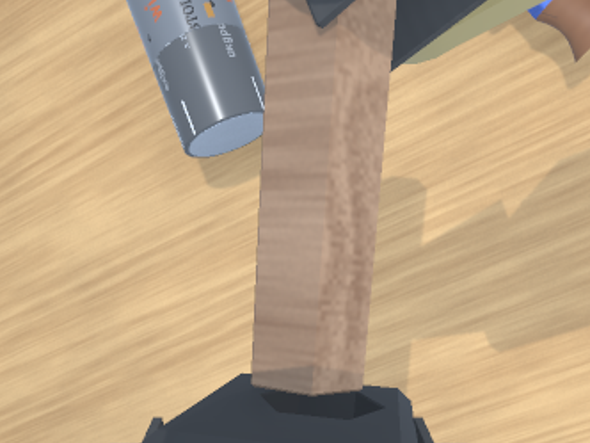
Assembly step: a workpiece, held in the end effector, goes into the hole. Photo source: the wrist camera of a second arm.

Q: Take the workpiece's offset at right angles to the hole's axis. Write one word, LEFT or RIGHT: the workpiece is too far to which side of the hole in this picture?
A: LEFT
